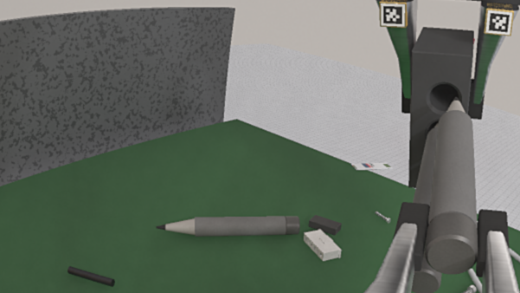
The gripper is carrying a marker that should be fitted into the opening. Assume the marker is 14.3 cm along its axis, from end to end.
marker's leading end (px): (456, 98)
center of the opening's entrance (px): (444, 98)
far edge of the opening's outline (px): (442, 112)
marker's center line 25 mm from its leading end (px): (455, 115)
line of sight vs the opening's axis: 23 degrees
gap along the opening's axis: 0.0114 m
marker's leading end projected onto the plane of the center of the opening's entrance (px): (457, 91)

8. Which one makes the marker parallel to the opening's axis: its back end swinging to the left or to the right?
left

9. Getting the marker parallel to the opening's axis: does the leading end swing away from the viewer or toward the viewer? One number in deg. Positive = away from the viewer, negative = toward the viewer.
-1

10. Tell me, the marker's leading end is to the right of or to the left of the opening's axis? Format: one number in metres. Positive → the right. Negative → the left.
+0.0074

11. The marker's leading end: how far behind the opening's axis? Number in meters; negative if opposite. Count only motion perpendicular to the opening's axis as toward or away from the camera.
-0.0063
